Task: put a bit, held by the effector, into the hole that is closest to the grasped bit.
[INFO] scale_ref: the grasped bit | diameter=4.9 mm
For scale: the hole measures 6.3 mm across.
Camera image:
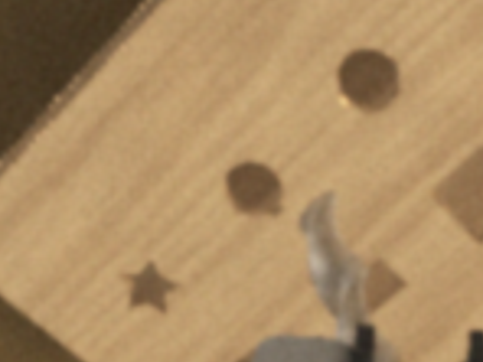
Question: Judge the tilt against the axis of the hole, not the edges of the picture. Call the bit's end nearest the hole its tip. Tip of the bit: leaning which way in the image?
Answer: Left
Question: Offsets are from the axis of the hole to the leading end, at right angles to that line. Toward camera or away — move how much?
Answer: 4 mm toward the camera.
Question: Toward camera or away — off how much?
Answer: 4 mm away from the camera.
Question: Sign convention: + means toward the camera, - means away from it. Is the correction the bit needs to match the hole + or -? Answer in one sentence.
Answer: The correction is +.
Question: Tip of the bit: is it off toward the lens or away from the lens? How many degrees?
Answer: Toward the lens, 4°
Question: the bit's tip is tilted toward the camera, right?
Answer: yes
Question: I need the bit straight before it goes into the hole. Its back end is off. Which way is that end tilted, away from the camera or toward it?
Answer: Away from the camera.
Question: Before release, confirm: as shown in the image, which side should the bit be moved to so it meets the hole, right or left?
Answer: Right
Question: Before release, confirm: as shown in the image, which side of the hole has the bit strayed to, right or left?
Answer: Left
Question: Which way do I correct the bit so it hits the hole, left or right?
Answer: right
